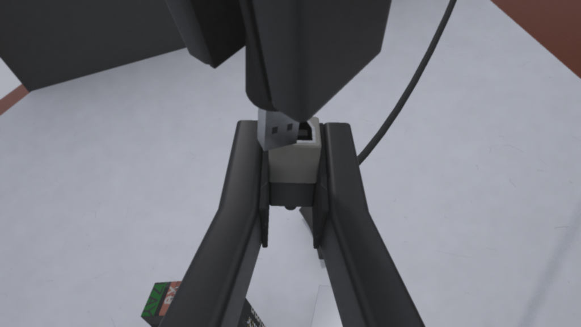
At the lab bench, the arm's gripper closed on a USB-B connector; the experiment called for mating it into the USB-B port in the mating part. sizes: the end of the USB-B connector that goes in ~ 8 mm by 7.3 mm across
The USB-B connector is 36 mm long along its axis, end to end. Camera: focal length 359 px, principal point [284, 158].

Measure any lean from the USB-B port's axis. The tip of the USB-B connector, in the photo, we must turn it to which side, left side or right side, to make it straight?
right

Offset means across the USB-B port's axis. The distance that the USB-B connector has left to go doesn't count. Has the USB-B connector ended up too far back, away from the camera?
No

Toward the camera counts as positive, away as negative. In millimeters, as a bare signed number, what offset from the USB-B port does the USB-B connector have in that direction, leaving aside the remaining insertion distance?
5.8

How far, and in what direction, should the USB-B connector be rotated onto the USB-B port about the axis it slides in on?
24 degrees clockwise

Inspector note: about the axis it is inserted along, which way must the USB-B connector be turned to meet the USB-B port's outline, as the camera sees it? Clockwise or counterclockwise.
clockwise

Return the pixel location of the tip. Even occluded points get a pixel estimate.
[274, 137]

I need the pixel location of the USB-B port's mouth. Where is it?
[294, 129]

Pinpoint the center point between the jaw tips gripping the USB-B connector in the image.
[280, 49]

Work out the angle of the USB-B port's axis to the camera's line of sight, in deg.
50

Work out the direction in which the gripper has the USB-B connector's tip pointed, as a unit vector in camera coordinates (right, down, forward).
[-0.08, 0.71, 0.70]

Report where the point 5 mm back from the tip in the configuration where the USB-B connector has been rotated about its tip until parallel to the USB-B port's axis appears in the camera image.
[274, 120]
